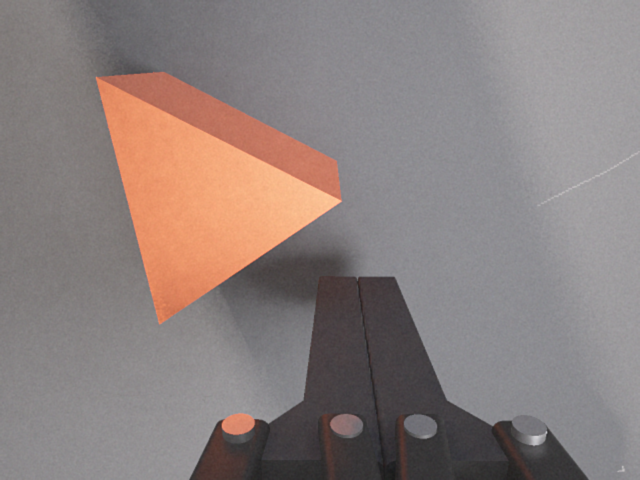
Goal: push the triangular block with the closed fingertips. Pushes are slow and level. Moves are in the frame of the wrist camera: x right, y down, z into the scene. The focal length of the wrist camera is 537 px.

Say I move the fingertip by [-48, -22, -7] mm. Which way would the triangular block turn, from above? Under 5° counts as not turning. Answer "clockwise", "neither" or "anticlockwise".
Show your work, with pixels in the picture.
The push goes from [356, 313] to [162, 228].
In the picture, it goes mostly left.
The center of mass is at [220, 182].
The push's line passes below the center of mass.
Pushing left, below the center of mass, turns it clockwise.
Answer: clockwise
